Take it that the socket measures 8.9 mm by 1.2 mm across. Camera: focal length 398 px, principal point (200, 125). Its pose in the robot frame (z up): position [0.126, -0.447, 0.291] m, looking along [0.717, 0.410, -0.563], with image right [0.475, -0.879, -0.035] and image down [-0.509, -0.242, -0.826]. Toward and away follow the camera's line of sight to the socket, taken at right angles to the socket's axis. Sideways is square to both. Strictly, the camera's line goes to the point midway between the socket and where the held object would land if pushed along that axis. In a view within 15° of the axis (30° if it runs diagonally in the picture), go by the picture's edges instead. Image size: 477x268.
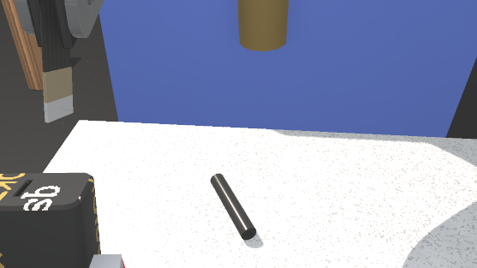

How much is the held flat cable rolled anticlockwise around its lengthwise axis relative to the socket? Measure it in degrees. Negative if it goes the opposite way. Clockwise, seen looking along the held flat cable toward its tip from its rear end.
-18
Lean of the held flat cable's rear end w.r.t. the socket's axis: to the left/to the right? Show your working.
Tip at (59, 117)
20 mm back along its center line: (55, 17)
If it were straight, that would be at (47, 17)
The difference has a component of 7.3 px to the right
At about 5.49 px/mm, that's 7.3 / 5.49 = 1.3 mm
Its rear end leans asin(1.3 / 20) = 4° that way, so its tip points to the left
Final answer: Right
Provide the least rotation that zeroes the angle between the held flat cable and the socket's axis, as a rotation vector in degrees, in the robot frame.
[-3, -3, 1]
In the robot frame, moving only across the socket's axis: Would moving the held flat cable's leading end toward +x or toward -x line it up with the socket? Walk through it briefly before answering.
Move to the right ≈ -9.6 mm, along [0.77, -0.62, -0.14]
Move further from the camera ≈ 16.9 mm, along [0.58, 0.78, -0.25]
x: -9.6 × 0.77 + 16.9 × 0.58 = 2.4 mm
Final answer: +x
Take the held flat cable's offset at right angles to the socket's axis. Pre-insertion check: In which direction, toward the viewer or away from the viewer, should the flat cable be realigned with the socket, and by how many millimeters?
Away from the viewer, 16.9 mm
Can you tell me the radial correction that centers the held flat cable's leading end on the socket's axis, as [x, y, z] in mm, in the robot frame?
[2.4, 19.1, -2.8]
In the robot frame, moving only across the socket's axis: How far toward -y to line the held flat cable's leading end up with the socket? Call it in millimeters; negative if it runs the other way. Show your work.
Move to the right ≈ -9.6 mm, along [0.77, -0.62, -0.14]
Move further from the camera ≈ 16.9 mm, along [0.58, 0.78, -0.25]
y: -9.6 × -0.62 + 16.9 × 0.78 = 19.1 mm
Final answer: -19.1
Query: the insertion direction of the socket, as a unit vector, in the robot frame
[-0.26, -0.11, -0.96]
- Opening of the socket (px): (23, 187)
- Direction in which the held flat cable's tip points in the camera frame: [-0.06, 0.96, 0.29]
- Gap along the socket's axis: 21.9 mm
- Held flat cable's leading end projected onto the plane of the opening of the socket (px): (70, 210)
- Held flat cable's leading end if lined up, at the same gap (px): (10, 103)
